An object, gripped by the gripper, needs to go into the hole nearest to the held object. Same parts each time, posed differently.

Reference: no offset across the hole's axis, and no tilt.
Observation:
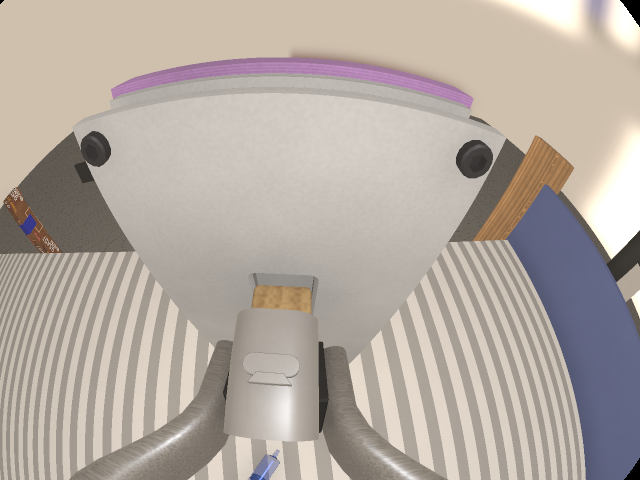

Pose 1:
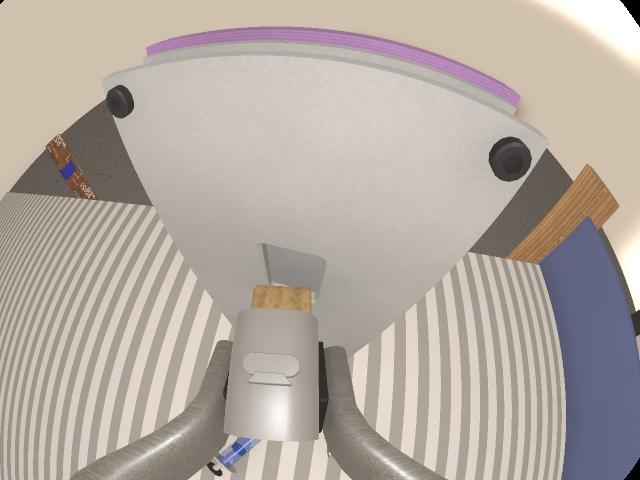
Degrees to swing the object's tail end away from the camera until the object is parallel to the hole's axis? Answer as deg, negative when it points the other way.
7
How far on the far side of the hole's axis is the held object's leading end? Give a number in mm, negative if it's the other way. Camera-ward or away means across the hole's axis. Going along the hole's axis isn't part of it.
4.7
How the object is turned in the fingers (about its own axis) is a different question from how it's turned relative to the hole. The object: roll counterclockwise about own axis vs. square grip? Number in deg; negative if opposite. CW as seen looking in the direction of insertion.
0
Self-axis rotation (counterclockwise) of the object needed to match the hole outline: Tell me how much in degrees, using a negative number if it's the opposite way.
-1
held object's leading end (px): (284,307)
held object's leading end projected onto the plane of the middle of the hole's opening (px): (290,285)

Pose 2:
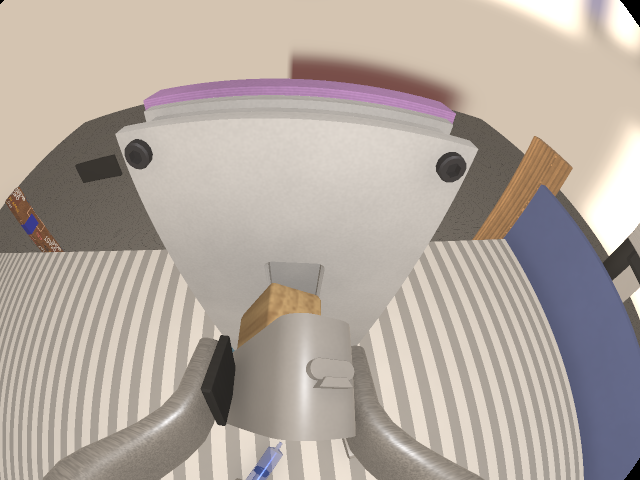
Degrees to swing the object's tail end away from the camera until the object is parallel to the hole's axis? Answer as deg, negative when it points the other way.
0
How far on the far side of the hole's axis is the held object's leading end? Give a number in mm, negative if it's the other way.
-6.7
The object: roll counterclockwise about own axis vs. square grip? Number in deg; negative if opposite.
-27
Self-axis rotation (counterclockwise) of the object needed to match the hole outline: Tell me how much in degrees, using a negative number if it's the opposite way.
27
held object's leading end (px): (277,307)
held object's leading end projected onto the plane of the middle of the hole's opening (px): (279,276)
